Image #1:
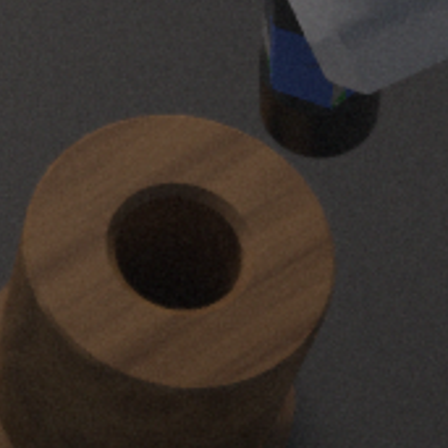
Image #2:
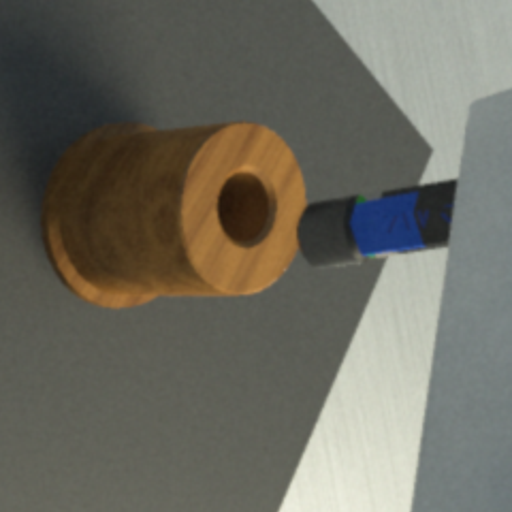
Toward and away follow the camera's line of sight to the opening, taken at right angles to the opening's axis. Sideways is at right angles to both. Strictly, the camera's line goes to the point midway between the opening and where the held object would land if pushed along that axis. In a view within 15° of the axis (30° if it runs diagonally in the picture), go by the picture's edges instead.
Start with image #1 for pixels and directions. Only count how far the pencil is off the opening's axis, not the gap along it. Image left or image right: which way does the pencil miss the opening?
Image right
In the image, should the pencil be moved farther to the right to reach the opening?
No
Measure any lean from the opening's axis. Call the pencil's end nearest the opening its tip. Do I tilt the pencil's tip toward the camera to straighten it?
Yes.
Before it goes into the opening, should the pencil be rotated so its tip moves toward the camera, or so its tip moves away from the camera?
It should be rotated so its tip moves toward the camera.
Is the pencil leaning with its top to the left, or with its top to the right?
Top to the left
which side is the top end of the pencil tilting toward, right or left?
left
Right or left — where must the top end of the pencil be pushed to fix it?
It must be pushed to the right.
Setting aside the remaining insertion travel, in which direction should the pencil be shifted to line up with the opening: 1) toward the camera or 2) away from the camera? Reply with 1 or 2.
1
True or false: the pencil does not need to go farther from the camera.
True
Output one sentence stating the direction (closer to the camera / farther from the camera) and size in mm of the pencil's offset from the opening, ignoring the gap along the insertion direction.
The pencil is 5.2 mm farther from the camera.
